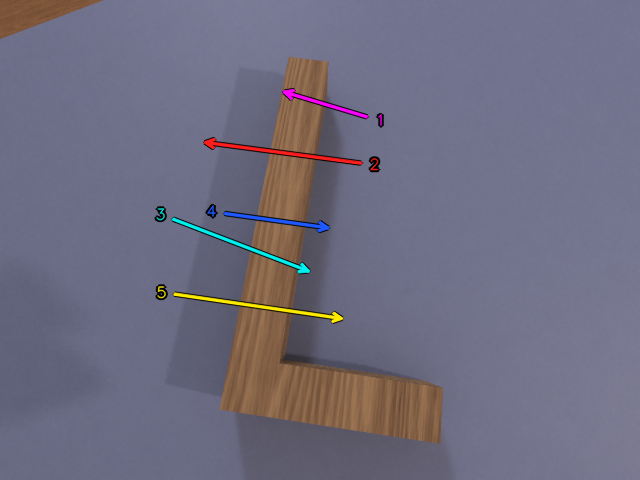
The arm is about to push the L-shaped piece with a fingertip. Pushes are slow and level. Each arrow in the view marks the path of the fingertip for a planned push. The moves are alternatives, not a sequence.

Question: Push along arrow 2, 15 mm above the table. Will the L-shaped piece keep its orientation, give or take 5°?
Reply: No.

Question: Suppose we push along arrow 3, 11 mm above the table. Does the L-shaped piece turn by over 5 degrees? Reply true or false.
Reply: false

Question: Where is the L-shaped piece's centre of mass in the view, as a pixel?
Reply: [301, 267]
